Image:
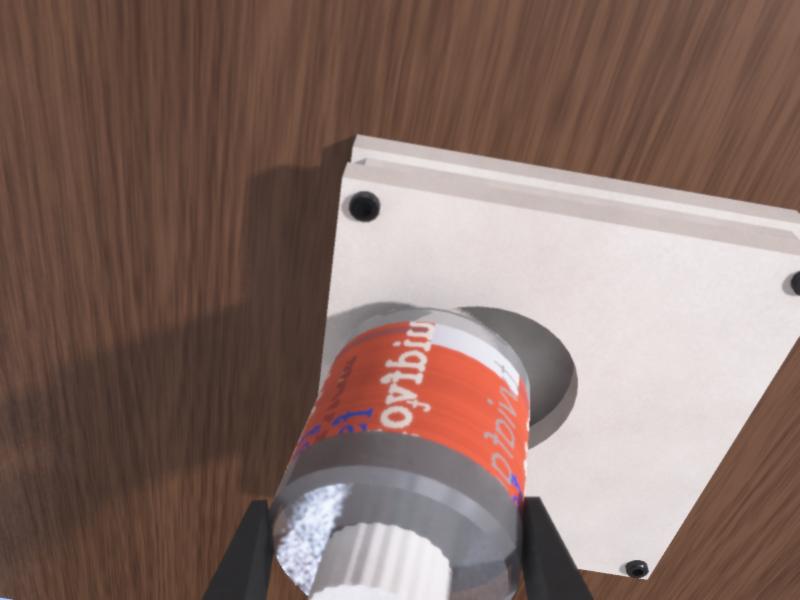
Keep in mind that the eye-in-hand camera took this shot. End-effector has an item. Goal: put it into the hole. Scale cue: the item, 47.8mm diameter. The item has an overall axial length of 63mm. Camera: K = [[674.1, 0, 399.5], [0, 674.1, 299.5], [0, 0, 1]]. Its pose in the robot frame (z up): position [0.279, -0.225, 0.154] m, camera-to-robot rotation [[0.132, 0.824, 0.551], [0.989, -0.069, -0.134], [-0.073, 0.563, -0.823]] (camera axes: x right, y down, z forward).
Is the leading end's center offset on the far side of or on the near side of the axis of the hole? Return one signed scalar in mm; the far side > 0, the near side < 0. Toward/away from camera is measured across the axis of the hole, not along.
-7

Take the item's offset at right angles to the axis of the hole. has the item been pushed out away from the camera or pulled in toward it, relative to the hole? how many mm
pulled in toward the camera, 7 mm

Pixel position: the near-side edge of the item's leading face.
x=430, y=309

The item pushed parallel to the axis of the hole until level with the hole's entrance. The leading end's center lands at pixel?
x=431, y=368

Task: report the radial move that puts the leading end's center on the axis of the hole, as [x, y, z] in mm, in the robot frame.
[7.8, 9.9, 0.0]

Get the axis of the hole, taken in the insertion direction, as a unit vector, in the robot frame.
[0.00, 0.00, -1.00]

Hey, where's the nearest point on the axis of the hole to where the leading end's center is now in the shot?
x=473, y=405

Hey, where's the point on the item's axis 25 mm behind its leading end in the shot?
x=412, y=460

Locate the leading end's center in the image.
x=430, y=383

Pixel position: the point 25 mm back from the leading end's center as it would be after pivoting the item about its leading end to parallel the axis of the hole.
x=426, y=461

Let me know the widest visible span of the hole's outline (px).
206 px

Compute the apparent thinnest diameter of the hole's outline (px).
154 px

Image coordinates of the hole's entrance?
x=473, y=390

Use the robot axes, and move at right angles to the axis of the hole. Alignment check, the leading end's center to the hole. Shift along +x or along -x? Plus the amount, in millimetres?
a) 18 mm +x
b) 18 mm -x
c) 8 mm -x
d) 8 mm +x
d

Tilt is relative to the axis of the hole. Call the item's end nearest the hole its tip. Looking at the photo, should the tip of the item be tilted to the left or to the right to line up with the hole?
To the left.

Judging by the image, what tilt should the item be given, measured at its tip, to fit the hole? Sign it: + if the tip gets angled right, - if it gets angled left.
-7°

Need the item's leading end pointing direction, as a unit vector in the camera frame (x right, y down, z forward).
[0.19, -0.55, 0.81]
